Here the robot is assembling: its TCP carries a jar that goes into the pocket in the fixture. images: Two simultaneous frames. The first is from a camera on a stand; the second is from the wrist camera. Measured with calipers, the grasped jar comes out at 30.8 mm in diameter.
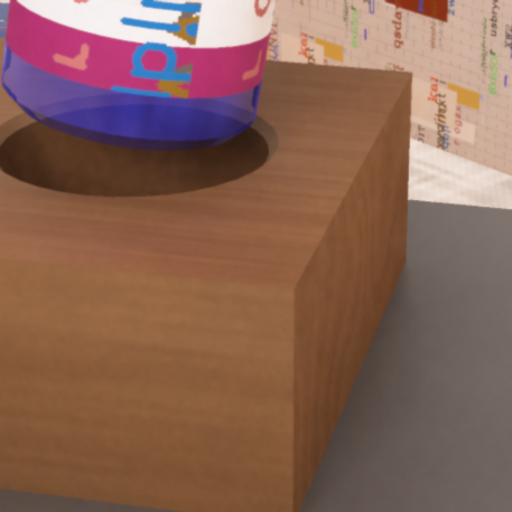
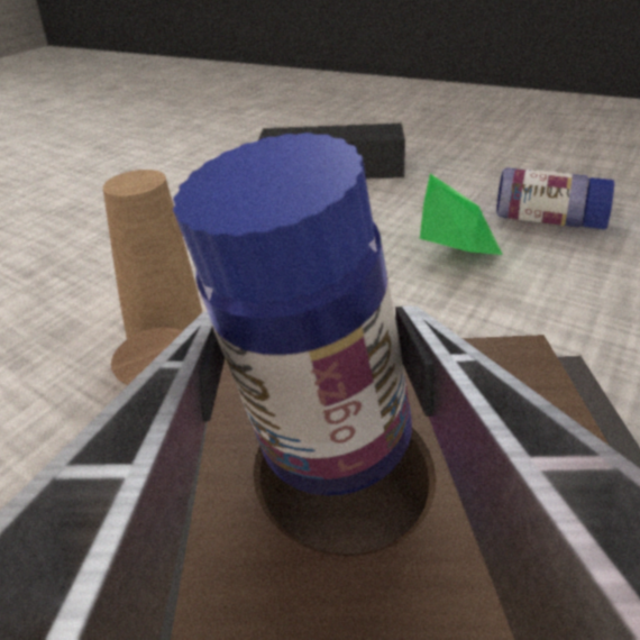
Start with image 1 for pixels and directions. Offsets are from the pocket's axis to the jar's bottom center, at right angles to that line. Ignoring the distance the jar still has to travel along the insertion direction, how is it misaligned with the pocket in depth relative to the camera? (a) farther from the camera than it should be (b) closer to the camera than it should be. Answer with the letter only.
b
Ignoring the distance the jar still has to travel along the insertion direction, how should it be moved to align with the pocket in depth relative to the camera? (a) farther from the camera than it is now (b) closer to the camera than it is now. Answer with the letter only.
a
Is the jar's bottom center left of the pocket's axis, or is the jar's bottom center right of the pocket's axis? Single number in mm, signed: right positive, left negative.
-0.6
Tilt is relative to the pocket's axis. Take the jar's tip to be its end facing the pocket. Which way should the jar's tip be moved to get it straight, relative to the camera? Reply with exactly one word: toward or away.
away
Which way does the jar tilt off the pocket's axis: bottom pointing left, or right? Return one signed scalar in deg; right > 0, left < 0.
-9
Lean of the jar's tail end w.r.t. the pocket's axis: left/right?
right
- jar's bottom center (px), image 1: (127, 111)
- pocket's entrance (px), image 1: (133, 141)
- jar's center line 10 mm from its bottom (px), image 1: (138, 32)
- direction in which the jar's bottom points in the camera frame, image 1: [-0.18, 0.91, 0.37]
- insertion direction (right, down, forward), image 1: [-0.02, 0.91, 0.42]
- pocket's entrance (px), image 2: (342, 466)
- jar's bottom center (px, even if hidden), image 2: (335, 428)
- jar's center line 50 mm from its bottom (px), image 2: (280, 230)
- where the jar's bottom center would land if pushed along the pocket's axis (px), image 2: (336, 448)
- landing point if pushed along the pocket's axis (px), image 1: (129, 154)
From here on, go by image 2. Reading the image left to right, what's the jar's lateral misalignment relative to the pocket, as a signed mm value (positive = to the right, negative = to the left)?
-1.0 mm
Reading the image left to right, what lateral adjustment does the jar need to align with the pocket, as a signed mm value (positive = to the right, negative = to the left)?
+1.0 mm
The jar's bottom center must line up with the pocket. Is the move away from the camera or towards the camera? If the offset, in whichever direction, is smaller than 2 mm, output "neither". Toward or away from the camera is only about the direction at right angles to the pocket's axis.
towards
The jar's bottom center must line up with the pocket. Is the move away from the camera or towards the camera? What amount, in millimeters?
towards, 4.4 mm
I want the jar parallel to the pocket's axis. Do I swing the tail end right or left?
right
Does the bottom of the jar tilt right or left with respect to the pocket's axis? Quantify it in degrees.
right, 8 degrees
